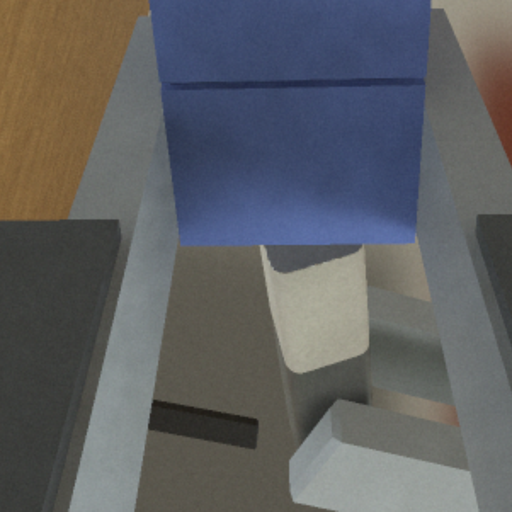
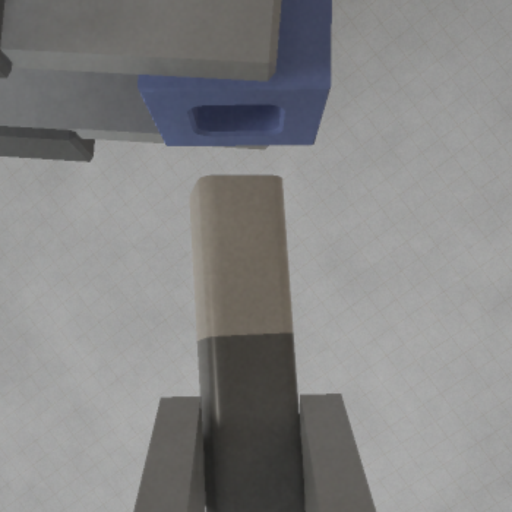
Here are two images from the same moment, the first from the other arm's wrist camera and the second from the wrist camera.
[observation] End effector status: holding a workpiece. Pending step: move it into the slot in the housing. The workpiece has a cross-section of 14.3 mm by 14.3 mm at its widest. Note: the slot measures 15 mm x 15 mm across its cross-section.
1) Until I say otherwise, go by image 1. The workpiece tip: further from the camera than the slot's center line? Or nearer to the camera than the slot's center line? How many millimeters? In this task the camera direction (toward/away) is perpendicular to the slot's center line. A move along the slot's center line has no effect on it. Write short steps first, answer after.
Image 1: tip at (306,222), slot at (294,160)
Image 2: tip at (234,188), slot at (236,121)
Let g be the gap along the axis, d the offset away from image 1's camera, and s the offset to the right in image 1
s ≈ 1.6 mm
In image 1 it looks 8.8 mm out along the axis: 0.71 g - 0.7 d + 0.01 s = 8.8
In image 2 it looks -0.3 mm across the axis (right is positive): 1.0 d - 0.05 s = -0.3
Solving: g = 12.2 mm, d = -0.2 mm
Answer: 0.2 mm nearer
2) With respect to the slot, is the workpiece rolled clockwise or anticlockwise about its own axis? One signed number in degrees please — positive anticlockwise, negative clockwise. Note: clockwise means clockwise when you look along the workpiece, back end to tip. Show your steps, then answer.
Across its tip, its midline runs from (261,235) to (351,209)
Matched to the slot, that would run from (259,224) to (354,219)
So it's rolled about 15° clockwise
Answer: -15
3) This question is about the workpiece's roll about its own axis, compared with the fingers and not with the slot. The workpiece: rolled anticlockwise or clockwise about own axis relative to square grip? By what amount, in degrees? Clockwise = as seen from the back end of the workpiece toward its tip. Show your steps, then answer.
Across its tip, its midline runs from (261,235) to (351,209)
Square in the fingers, that would run from (259,225) to (354,218)
So it's rolled about 14° clockwise
Answer: 14° clockwise
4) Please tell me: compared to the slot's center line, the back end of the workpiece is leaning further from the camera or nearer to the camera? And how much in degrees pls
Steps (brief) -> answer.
Tip at (306,222)
50 mm back along its center line: (327,398)
If it were straight, that would be at (311,420)
The difference has a component of 21.4 px further from the camera
At about 5.73 px/mm, that's 21.4 / 5.73 = 3.7 mm
Its back end leans asin(3.7 / 50) = 4° that way, so its tip points nearer to the camera
Answer: 4° further
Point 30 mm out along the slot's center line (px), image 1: (298,300)
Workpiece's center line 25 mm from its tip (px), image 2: (243,333)
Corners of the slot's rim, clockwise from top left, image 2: (189,107), (281,105), (278,134), (198,135)
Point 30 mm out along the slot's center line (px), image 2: (234,292)
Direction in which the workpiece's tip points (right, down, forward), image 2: [-0.06, -0.99, 0.11]
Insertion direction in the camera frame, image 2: [0.01, -1.00, 0.05]
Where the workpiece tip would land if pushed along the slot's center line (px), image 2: (235,118)
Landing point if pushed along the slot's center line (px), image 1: (305,161)
